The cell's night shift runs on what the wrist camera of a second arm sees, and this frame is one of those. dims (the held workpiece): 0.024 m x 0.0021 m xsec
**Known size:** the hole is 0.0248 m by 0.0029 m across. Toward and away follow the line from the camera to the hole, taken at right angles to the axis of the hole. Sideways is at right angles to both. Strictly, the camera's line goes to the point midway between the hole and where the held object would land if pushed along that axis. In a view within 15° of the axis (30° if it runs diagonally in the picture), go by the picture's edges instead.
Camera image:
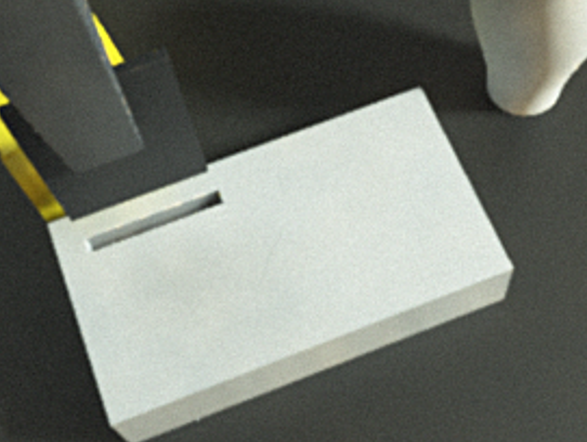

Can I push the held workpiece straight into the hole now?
Yes. It's lined up and straight, so slide it straight in.
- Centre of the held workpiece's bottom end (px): (139, 192)
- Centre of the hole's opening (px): (154, 220)
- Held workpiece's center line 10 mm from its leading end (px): (123, 162)
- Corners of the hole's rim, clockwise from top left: (85, 238), (217, 189), (223, 202), (89, 252)
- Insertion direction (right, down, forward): [0.05, 0.37, 0.93]
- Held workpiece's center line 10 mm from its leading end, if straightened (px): (123, 161)
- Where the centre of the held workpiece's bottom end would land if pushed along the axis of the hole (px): (154, 221)
